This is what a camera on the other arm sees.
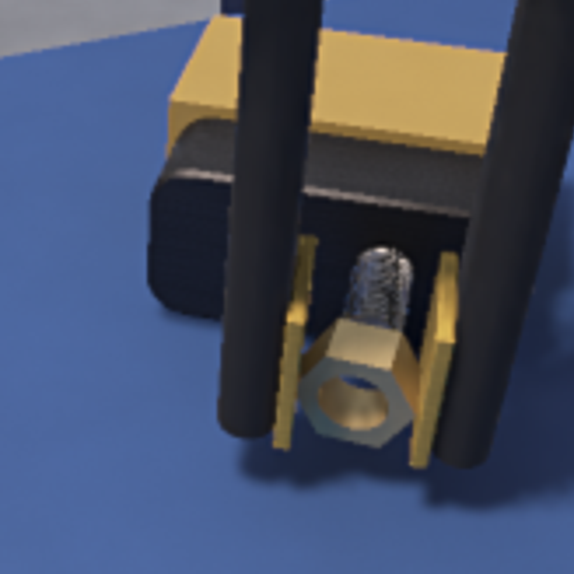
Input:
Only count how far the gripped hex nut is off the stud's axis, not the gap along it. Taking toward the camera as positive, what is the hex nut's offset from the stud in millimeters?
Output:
1.6 mm
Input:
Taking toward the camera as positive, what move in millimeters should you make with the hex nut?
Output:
-1.6 mm
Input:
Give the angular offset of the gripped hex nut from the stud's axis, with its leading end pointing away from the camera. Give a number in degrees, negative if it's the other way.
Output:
-9
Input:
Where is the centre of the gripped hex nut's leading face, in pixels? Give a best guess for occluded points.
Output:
(365, 363)
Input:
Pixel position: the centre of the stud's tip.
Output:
(368, 341)
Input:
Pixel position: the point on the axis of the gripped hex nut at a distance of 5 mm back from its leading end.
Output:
(358, 386)
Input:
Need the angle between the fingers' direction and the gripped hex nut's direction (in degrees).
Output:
88°
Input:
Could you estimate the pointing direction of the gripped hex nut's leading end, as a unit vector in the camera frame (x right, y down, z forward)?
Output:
[0.30, -0.66, 0.69]
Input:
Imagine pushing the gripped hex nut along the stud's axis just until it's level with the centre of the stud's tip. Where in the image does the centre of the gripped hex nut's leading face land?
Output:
(371, 333)
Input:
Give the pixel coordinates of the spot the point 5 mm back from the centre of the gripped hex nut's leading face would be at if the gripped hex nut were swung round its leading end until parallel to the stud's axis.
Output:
(361, 383)
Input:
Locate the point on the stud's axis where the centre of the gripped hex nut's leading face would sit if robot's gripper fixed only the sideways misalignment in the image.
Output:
(362, 372)
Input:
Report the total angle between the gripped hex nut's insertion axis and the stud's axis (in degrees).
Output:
10°
